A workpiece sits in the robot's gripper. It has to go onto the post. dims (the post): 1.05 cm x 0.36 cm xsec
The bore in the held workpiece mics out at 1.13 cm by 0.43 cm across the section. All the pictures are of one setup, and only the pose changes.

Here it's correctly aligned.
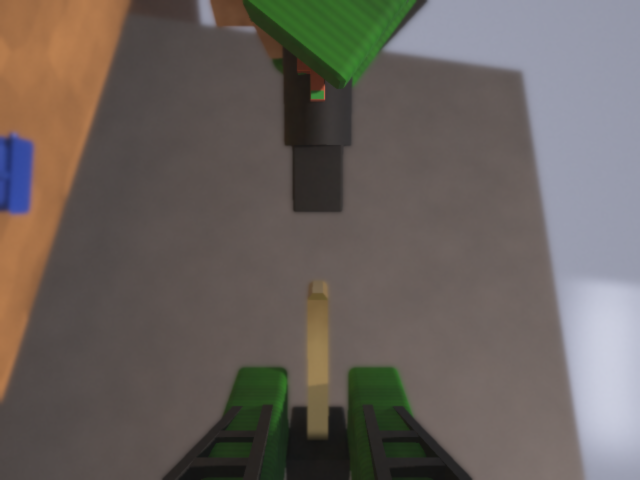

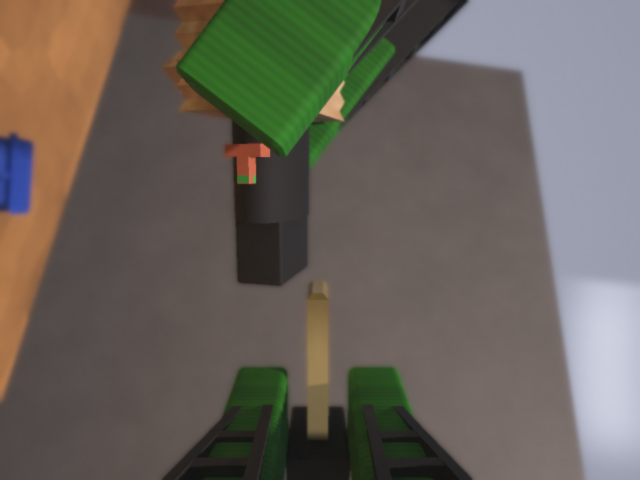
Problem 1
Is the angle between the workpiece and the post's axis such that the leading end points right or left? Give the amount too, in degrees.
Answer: 0°

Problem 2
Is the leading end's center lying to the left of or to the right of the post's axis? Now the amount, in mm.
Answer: Left, 7.5 mm
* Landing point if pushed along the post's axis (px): (275,286)

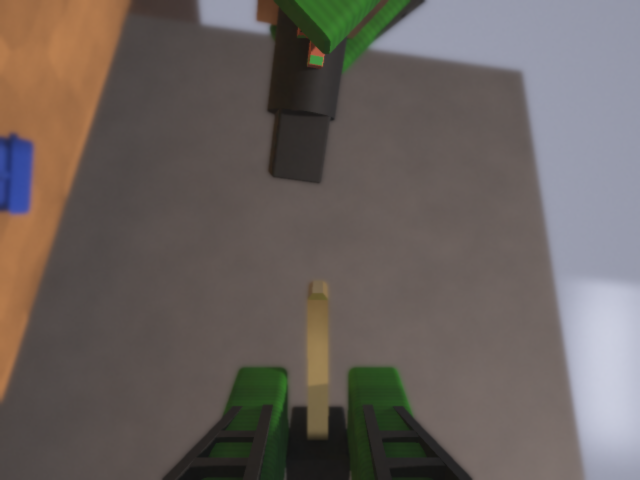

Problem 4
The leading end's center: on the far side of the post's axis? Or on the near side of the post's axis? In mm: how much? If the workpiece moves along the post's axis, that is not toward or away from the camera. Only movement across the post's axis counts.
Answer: Far side, 0.3 mm

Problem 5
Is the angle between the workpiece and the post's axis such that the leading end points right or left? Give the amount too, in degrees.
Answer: Left, 8°

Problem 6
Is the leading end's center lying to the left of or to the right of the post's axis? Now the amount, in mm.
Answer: Left, 4.3 mm
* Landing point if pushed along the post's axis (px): (293,286)

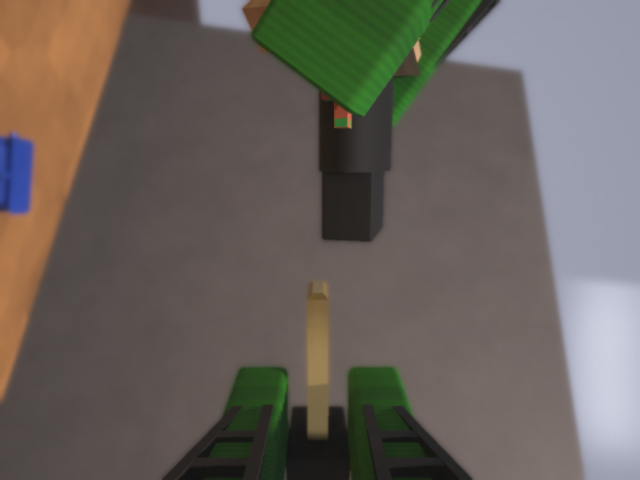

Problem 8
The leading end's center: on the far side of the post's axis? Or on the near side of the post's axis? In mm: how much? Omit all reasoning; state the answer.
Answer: Near side, 3.2 mm

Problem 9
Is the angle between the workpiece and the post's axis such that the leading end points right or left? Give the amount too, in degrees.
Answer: 0°

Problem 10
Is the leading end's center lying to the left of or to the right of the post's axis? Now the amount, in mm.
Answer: Right, 6.2 mm
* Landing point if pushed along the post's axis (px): (353,291)
